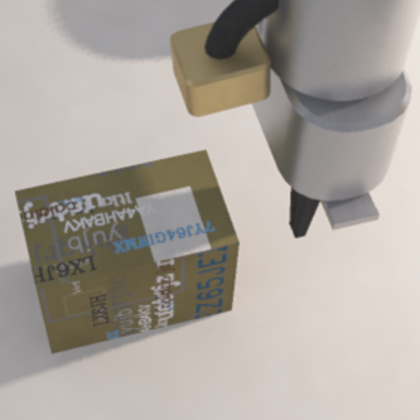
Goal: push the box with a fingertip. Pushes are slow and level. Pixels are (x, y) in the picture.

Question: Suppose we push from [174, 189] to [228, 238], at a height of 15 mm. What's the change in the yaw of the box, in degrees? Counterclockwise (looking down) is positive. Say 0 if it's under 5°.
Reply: -26
